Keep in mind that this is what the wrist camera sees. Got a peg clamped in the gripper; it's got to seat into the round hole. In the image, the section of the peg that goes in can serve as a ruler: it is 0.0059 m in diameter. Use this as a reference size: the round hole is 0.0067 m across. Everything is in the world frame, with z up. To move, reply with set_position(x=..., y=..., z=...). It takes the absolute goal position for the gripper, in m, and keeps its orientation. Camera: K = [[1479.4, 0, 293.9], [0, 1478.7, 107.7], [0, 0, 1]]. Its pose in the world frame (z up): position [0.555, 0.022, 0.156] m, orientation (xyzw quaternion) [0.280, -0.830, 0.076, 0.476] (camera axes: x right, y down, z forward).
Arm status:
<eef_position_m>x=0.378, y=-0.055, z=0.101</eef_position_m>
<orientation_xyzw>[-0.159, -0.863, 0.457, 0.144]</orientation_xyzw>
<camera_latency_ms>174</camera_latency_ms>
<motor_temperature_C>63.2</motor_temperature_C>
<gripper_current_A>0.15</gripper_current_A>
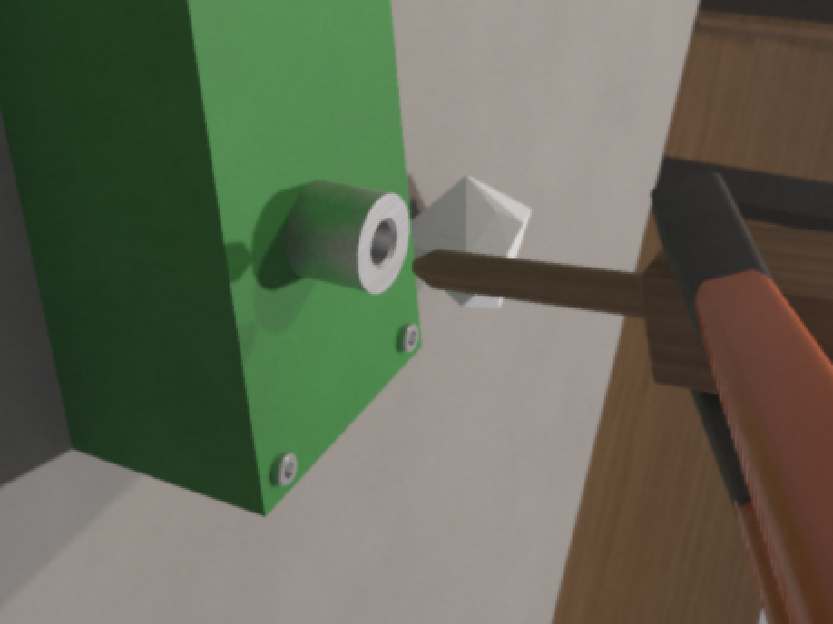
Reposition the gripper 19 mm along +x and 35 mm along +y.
set_position(x=0.397, y=-0.020, z=0.101)

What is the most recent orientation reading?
[-0.159, -0.863, 0.457, 0.144]

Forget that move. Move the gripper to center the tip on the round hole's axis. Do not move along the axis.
set_position(x=0.377, y=-0.058, z=0.101)
